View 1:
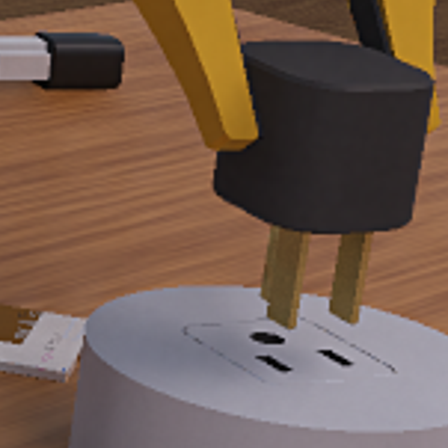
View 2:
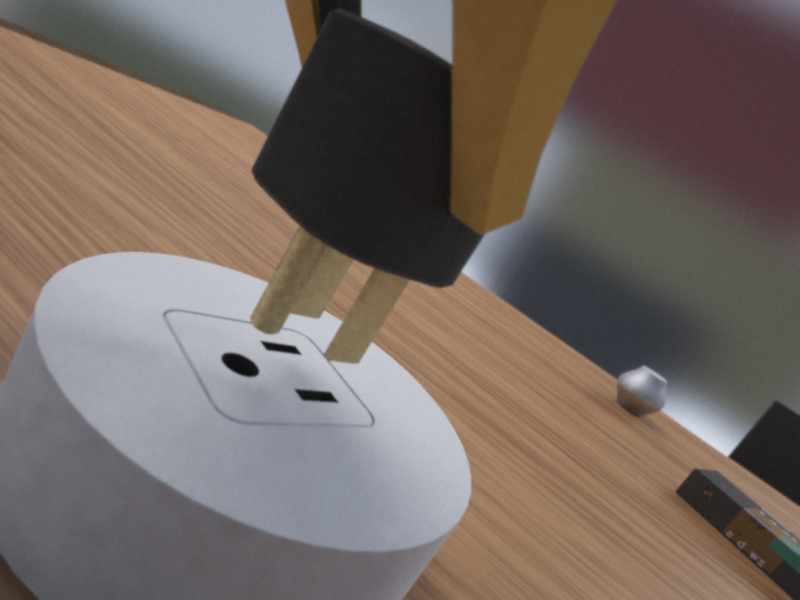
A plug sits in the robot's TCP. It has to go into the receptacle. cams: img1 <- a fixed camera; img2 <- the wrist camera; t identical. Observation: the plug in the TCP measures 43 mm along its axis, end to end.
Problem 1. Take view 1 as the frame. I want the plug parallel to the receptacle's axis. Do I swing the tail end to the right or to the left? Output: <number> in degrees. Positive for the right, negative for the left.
0

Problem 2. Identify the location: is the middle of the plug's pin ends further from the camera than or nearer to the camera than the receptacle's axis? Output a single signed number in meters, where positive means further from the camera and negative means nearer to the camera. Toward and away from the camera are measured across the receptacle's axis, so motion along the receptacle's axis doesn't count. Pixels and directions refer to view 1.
0.000

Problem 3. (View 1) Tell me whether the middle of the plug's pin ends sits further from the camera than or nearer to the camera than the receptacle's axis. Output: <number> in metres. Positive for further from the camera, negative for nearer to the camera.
0.000
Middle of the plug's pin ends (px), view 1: [293, 311]
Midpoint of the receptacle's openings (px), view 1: [287, 350]
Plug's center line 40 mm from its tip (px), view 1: [331, 78]
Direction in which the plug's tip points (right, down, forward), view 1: [-0.10, 0.93, 0.34]
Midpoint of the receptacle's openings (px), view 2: [272, 368]
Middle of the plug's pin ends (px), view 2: [295, 332]
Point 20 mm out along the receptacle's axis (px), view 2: [333, 260]
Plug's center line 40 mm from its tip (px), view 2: [430, 93]
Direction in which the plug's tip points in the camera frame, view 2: [-0.51, 0.83, 0.25]
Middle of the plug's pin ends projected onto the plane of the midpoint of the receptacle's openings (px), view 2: [274, 369]
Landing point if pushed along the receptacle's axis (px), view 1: [287, 350]
